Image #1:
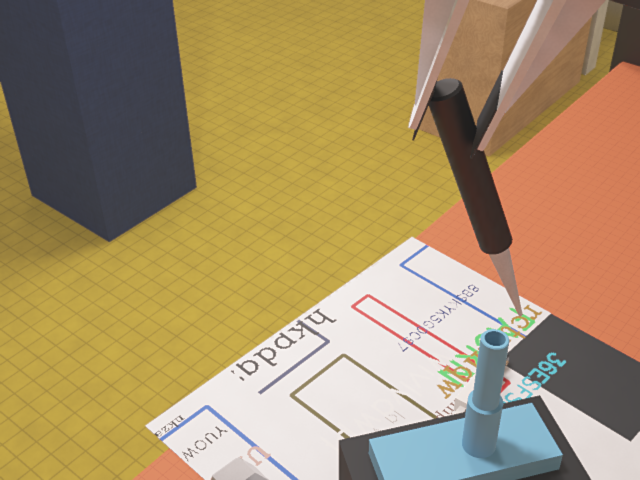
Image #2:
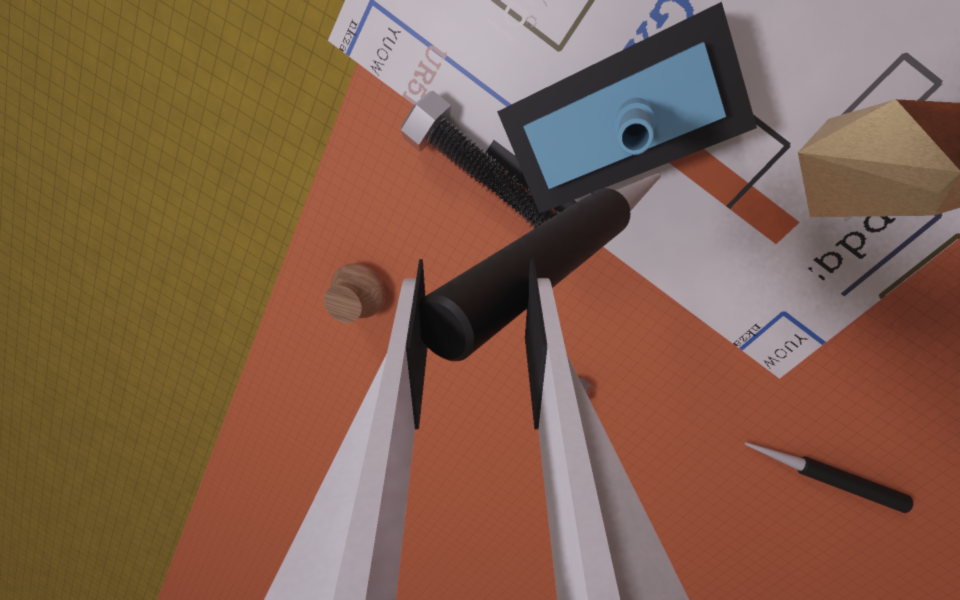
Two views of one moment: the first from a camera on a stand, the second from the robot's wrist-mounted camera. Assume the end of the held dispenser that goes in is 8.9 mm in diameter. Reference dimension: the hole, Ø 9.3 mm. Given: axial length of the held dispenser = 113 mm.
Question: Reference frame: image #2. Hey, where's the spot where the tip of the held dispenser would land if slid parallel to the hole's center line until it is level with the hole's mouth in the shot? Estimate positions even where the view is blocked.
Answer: (655, 162)
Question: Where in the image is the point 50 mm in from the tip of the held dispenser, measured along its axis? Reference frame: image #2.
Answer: (592, 222)
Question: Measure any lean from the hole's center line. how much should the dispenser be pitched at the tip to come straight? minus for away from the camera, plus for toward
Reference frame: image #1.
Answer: +6°
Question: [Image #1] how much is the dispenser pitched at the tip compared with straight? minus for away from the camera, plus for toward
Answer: -6°
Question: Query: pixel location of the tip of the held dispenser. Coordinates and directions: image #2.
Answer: (658, 176)
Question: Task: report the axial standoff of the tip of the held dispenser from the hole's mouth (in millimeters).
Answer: 23.8 mm
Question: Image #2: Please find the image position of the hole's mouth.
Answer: (635, 136)
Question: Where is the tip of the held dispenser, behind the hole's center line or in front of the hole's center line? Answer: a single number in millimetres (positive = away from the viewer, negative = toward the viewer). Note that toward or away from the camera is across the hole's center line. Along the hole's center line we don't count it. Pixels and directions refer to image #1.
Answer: -7.9
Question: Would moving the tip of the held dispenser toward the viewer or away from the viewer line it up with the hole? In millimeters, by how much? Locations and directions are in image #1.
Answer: away, 7.9 mm
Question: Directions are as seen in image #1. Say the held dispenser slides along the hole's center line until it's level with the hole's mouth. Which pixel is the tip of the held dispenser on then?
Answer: (513, 355)
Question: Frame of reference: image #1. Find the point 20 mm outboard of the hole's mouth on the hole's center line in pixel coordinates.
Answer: (500, 305)
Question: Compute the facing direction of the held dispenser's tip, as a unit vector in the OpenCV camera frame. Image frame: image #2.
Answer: [0.57, -0.41, 0.71]
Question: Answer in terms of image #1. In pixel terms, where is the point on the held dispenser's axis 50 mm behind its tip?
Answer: (490, 225)
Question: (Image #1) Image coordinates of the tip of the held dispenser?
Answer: (520, 314)
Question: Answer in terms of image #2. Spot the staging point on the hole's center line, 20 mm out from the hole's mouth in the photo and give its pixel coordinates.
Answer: (635, 145)
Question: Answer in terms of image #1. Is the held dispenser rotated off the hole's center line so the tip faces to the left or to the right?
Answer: right
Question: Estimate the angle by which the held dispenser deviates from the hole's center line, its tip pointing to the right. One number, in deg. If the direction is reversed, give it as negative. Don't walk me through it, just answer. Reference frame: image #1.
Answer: 20
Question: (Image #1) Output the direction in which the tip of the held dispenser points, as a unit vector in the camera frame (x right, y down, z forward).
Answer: [0.37, 0.73, 0.58]
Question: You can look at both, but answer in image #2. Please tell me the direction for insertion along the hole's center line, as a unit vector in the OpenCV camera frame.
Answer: [0.26, -0.41, 0.87]
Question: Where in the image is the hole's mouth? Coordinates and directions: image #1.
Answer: (495, 338)
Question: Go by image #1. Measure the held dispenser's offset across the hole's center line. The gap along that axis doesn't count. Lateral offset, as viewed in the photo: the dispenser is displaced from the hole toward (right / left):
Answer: Right
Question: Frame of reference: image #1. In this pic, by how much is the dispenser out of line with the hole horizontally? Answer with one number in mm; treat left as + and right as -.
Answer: -8.8 mm
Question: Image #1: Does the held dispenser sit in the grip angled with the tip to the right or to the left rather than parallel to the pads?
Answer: right
